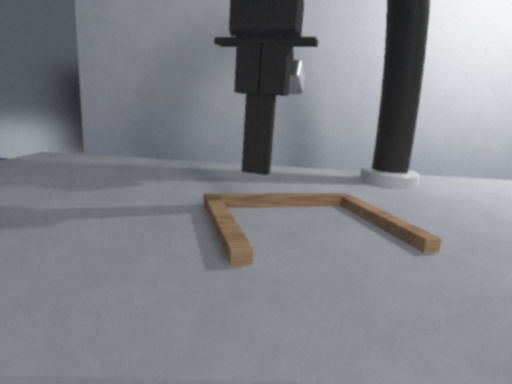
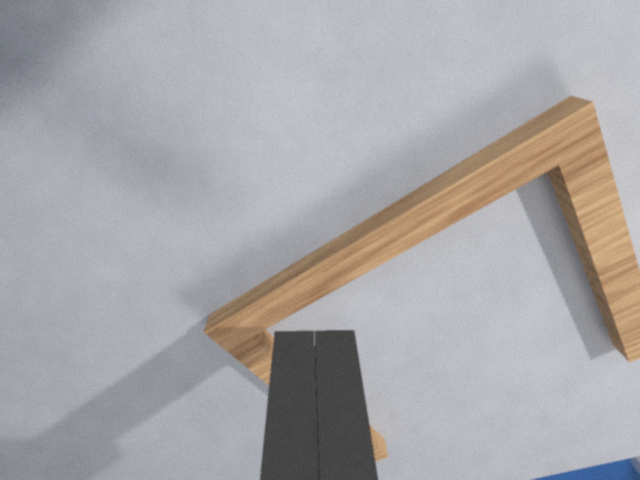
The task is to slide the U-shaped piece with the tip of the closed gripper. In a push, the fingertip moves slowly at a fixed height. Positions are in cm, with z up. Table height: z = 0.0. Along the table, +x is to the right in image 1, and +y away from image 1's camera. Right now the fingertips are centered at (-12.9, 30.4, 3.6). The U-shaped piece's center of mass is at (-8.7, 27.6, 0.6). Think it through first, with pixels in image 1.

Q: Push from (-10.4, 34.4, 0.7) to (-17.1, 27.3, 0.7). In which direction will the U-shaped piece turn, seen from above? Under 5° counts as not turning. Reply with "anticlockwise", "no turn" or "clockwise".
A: Center of mass: (296, 211)
Path: (275, 192) to (210, 206)
Looking along the push, its line passes 5.9 cm right of the center of mass.
Pushing on the right turns it counterclockwise.
Answer: anticlockwise
